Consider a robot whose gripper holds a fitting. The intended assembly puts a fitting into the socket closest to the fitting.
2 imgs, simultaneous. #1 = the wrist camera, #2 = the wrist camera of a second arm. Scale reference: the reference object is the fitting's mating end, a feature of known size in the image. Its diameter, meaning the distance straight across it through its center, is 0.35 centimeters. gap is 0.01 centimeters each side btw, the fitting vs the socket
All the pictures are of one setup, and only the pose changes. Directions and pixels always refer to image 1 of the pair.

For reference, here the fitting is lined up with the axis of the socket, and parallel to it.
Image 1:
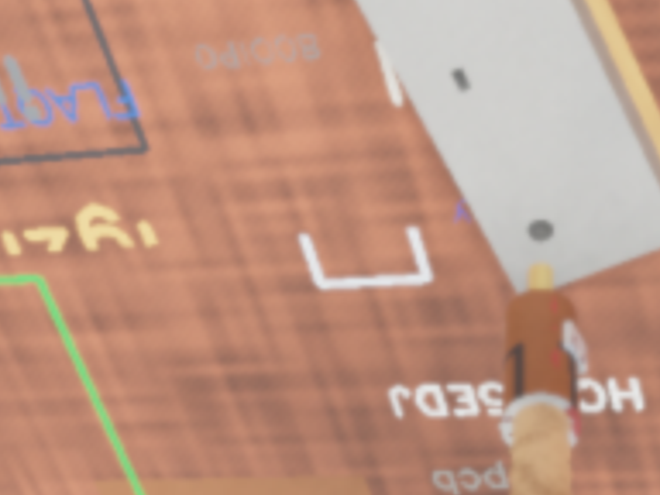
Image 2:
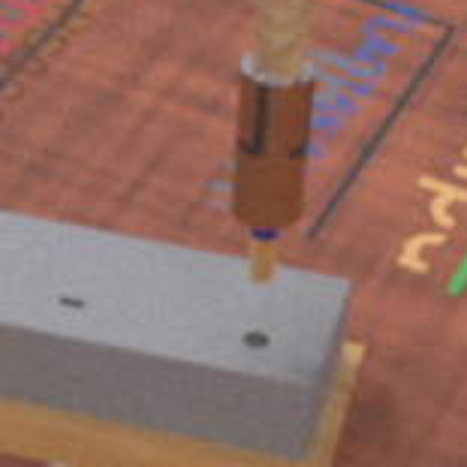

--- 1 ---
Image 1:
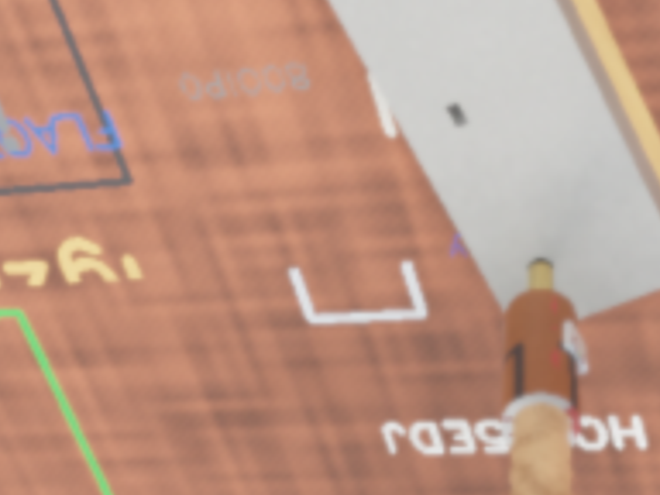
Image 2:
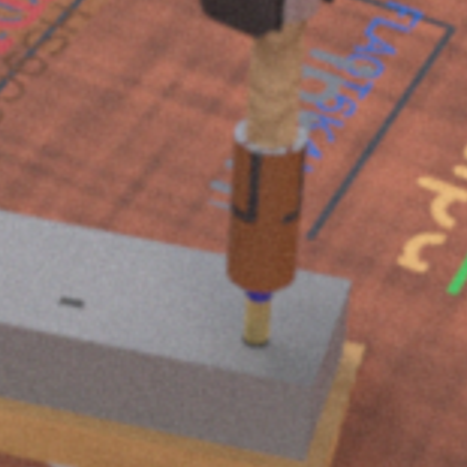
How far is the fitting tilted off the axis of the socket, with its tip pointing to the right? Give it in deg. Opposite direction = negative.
0
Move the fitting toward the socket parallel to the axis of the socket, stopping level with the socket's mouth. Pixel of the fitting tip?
(540, 269)
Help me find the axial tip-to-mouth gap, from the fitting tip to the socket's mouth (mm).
0.6 mm

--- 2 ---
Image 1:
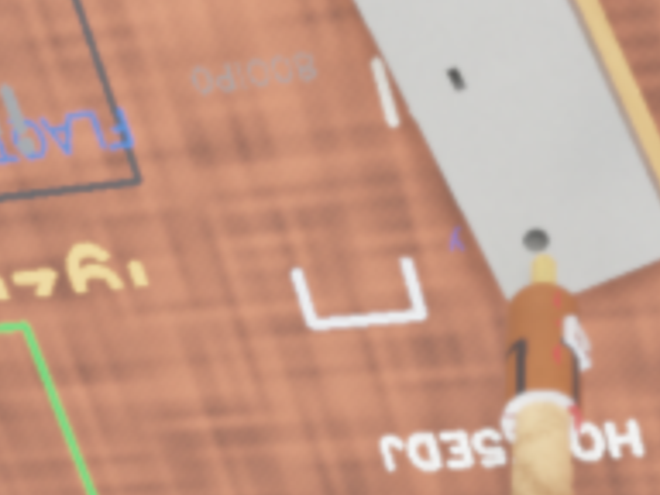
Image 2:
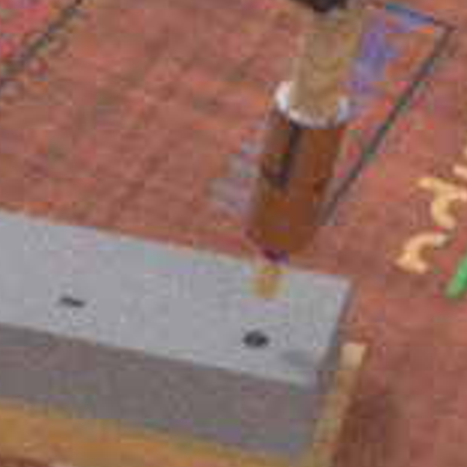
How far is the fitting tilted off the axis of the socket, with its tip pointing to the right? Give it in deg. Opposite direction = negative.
0
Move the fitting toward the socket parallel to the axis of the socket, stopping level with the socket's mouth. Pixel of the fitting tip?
(543, 240)
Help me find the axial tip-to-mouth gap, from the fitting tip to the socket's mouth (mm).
7.7 mm

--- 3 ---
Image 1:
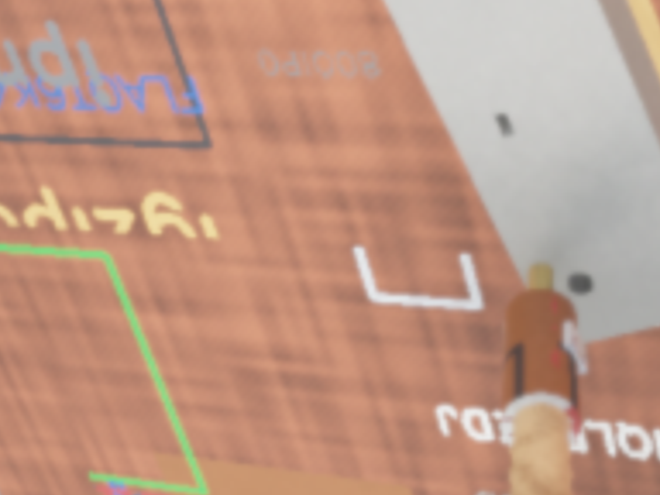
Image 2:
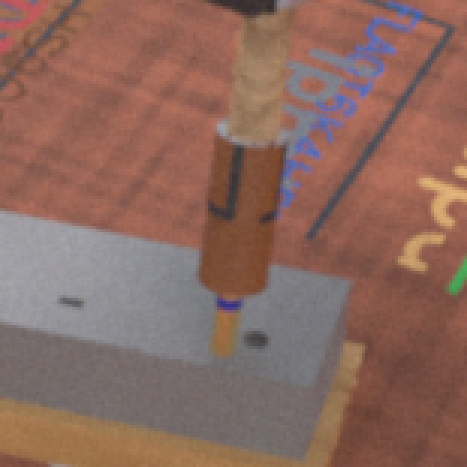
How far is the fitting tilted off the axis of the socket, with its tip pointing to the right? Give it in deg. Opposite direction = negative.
-8
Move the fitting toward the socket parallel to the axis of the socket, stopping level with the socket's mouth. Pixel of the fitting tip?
(541, 270)
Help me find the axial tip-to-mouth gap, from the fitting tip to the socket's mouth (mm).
0.4 mm

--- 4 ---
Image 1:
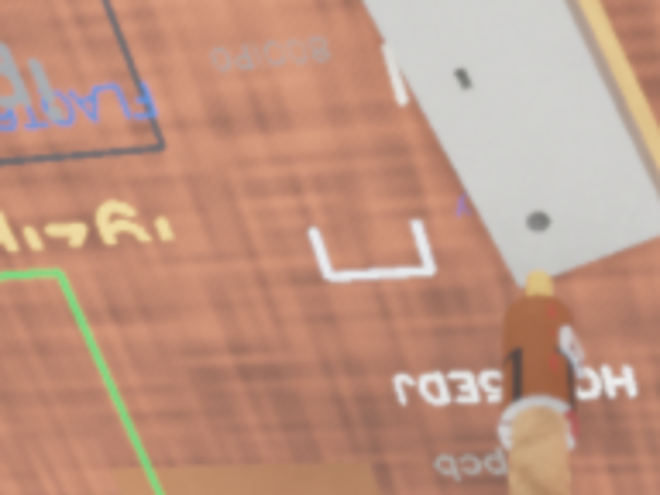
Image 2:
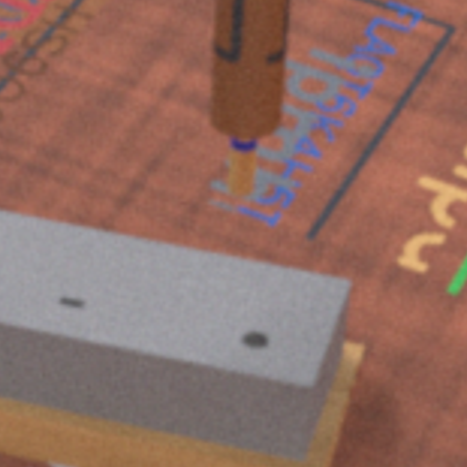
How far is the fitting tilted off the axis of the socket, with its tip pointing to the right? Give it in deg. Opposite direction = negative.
0
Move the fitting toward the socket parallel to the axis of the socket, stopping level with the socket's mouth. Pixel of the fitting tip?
(537, 197)
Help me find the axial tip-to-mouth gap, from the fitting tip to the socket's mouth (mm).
22.7 mm

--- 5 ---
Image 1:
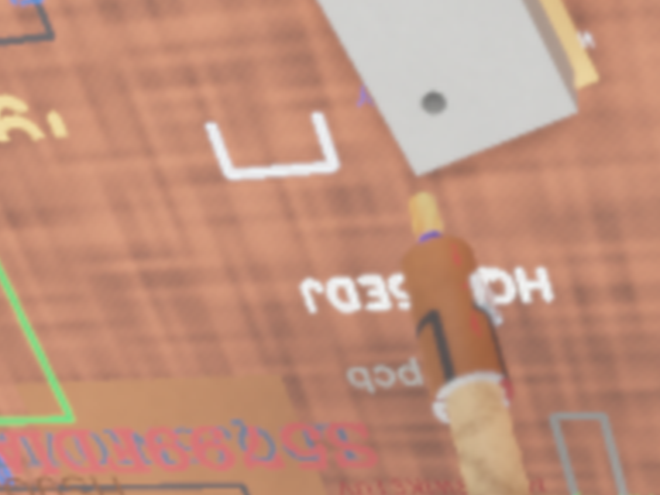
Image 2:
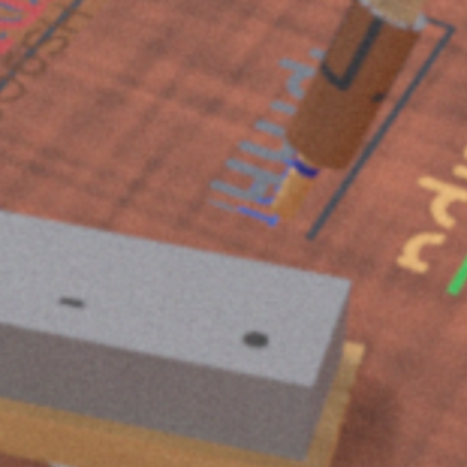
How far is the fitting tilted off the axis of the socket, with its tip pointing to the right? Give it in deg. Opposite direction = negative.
-16
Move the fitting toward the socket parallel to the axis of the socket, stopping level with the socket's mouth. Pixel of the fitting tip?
(432, 120)
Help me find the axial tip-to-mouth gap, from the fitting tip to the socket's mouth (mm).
22.7 mm
